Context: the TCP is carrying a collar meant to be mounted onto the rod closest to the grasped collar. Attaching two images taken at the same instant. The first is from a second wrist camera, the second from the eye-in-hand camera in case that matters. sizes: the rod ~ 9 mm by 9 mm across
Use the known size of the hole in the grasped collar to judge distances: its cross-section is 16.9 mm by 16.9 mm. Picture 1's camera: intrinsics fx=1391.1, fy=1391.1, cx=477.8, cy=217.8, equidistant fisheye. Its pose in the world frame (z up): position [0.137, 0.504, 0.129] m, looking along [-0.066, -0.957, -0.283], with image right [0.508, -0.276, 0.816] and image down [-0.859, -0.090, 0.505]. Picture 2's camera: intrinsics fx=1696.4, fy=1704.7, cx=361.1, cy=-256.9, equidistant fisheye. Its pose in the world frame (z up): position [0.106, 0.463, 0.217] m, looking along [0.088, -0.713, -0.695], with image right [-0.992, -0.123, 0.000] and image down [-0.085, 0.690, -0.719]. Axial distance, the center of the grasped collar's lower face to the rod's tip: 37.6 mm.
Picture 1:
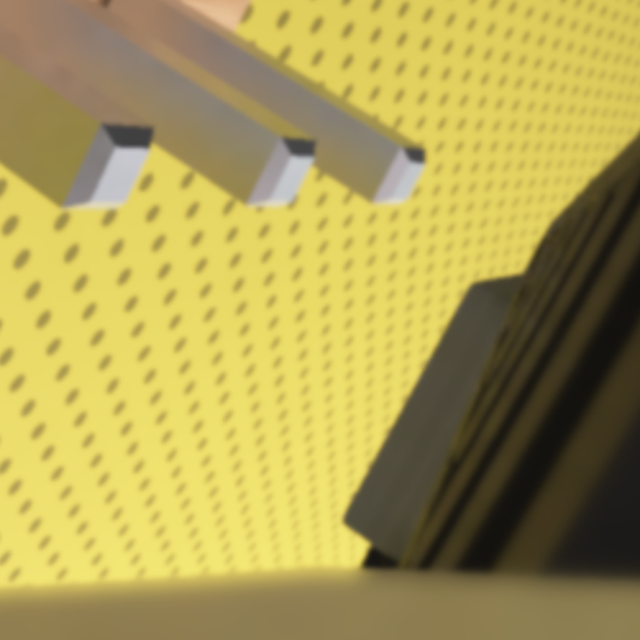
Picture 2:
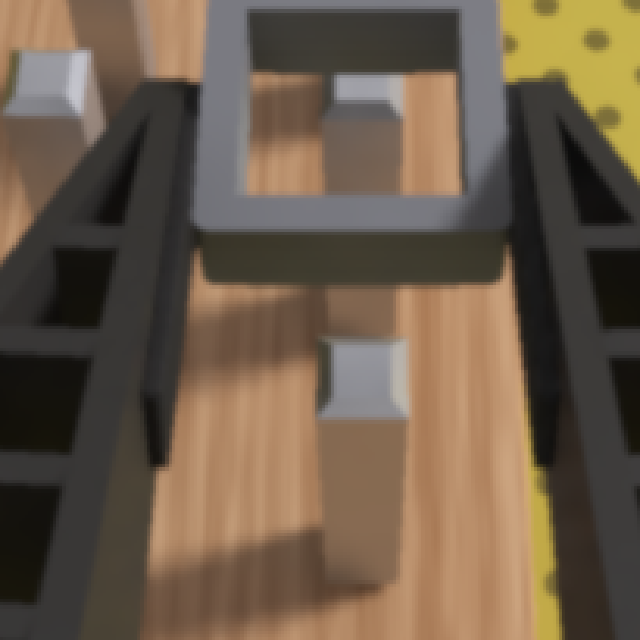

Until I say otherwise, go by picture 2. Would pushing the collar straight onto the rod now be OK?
Yes. It's lined up and straight, so slide it straight on.
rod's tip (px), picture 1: (120, 175)
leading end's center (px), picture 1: (453, 387)
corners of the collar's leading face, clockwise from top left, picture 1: (470, 279), (557, 264), (440, 472), (335, 525)
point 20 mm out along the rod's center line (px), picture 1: (283, 287)
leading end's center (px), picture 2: (353, 161)
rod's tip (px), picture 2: (362, 371)
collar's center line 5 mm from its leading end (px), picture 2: (352, 127)
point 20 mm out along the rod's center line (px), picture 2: (362, 276)
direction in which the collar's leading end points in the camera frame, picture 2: [0.00, 0.72, 0.70]
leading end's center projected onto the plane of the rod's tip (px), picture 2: (354, 361)
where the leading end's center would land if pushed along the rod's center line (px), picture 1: (130, 169)
